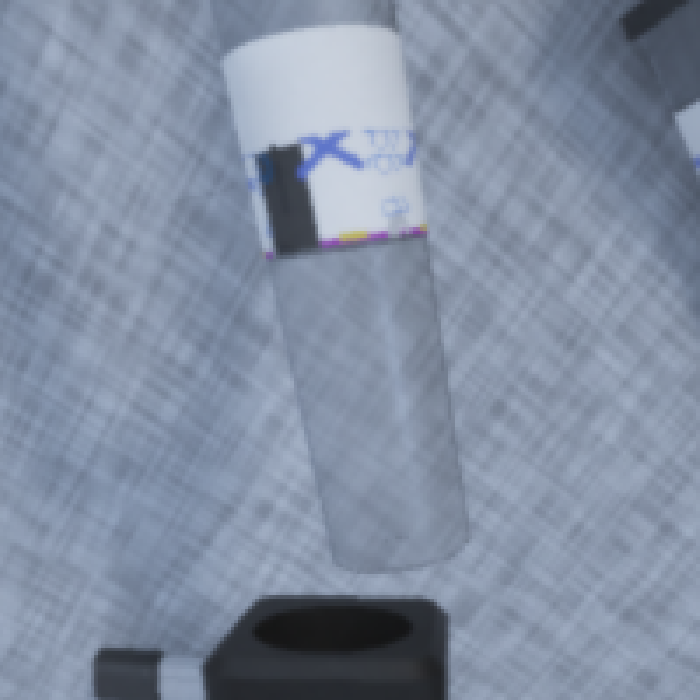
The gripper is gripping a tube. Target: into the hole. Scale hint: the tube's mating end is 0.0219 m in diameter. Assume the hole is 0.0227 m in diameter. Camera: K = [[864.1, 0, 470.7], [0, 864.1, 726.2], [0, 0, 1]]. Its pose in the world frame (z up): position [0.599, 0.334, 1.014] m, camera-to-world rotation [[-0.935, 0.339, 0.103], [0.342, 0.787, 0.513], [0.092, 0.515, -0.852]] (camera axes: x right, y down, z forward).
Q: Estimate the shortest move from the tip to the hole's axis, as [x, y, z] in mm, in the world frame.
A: [9.0, -5.5, 14.7]

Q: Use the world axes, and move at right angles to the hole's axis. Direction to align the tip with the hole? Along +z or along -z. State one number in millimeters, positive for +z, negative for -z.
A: 15

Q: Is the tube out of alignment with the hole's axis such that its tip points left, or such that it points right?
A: Right

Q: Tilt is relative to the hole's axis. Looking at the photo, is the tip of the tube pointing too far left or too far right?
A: It's pointing too far right.

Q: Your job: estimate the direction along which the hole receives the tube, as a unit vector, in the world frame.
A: [0.37, 0.92, 0.12]

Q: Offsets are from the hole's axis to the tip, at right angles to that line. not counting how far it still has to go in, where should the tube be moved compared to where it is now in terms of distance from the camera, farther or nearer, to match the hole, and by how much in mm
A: nearer, 15 mm

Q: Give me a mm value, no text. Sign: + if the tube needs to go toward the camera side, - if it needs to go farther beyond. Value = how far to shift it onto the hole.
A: 15

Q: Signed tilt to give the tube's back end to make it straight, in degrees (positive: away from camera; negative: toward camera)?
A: +2.5°

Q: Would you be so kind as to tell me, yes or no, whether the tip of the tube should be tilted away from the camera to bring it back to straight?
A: No

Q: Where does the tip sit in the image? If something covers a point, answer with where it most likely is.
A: x=403, y=552

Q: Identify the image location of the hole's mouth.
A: x=333, y=627

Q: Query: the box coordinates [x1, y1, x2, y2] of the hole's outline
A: [252, 605, 412, 653]

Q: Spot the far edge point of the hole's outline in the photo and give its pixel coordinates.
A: x=335, y=605

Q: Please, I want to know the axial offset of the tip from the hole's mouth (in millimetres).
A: 7 mm

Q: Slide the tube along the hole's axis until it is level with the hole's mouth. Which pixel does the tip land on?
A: x=403, y=598

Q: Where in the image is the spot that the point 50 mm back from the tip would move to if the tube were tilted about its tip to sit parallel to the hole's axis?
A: x=397, y=179

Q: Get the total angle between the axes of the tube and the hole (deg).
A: 9.7°
